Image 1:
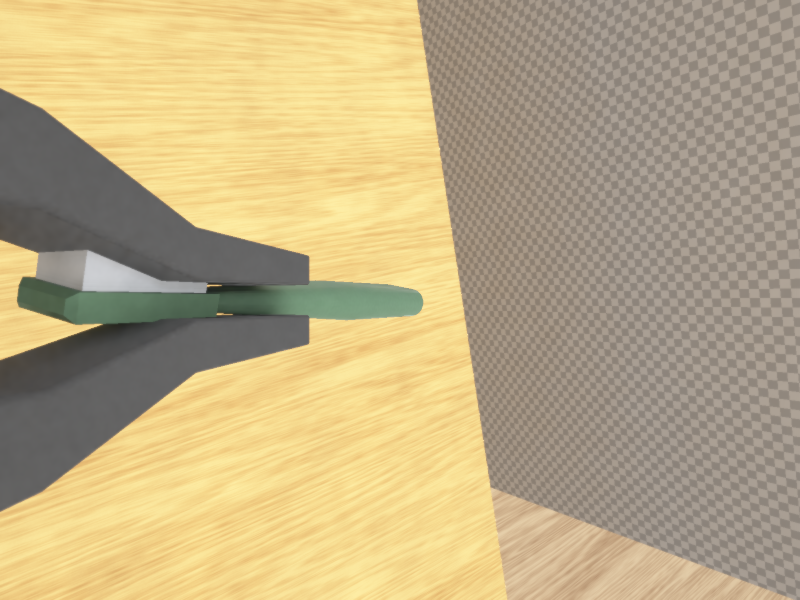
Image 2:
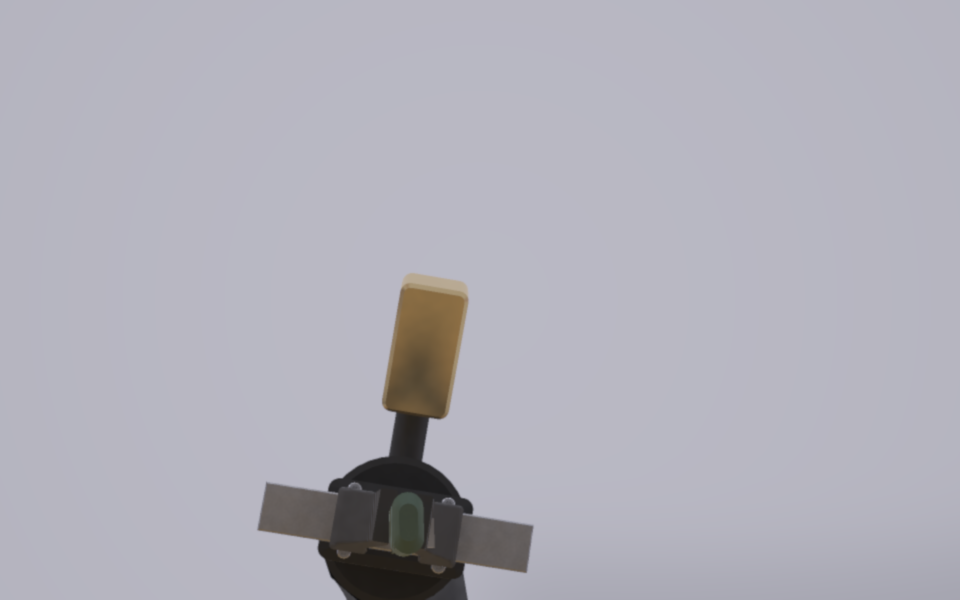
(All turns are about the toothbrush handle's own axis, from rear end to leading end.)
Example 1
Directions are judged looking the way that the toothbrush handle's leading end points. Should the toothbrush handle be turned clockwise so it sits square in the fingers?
No

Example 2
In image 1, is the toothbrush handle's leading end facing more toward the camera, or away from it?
Away

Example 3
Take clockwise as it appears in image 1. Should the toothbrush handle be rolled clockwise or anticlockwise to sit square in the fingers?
Anticlockwise

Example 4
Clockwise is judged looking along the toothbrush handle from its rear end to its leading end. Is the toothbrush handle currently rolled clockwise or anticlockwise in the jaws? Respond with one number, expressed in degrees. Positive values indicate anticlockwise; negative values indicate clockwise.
-11

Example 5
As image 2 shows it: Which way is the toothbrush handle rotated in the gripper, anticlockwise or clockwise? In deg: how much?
Anticlockwise, 11 degrees
